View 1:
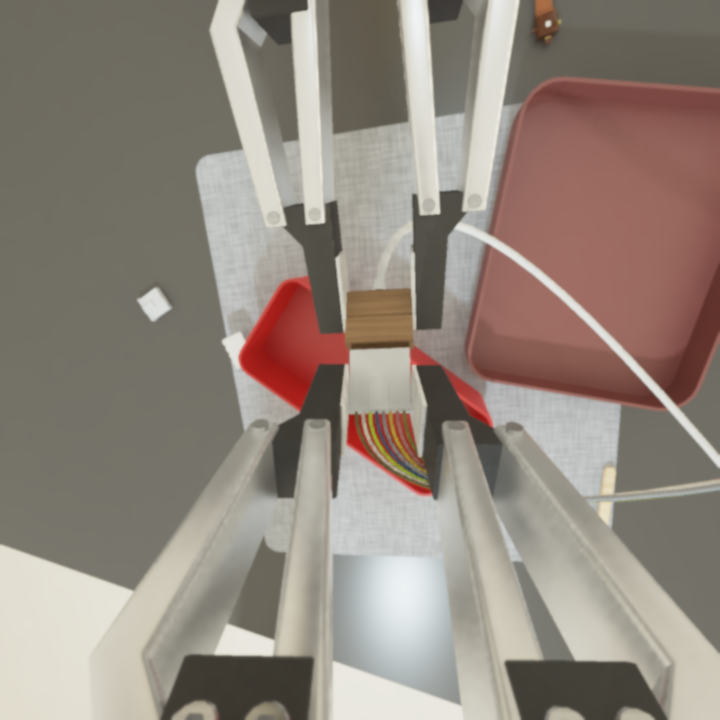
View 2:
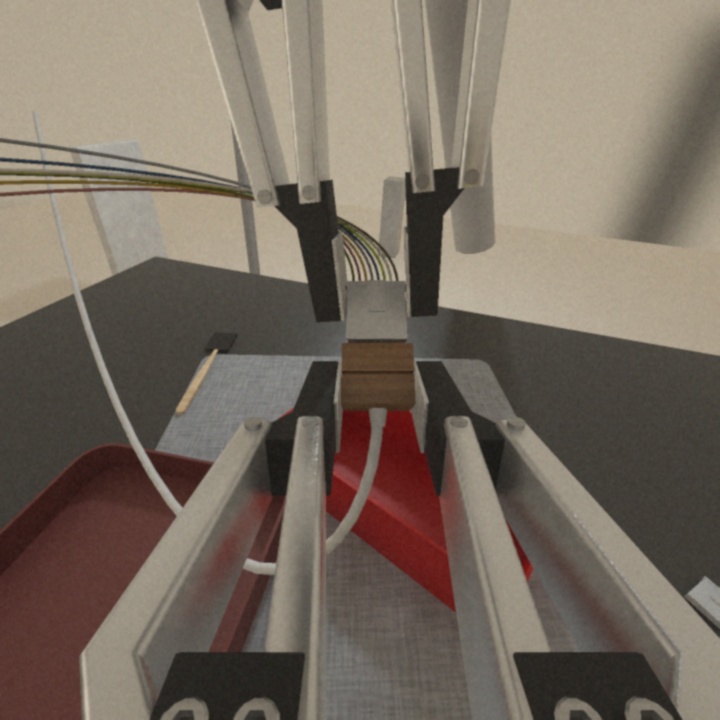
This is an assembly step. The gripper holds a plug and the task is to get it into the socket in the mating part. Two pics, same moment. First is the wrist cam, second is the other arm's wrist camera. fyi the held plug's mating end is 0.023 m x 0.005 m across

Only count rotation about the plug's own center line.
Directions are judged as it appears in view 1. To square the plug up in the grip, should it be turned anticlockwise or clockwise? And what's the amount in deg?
clockwise, 7°
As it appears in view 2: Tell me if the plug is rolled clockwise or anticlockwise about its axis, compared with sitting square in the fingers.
clockwise
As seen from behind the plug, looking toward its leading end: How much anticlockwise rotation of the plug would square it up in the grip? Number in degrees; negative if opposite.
-7
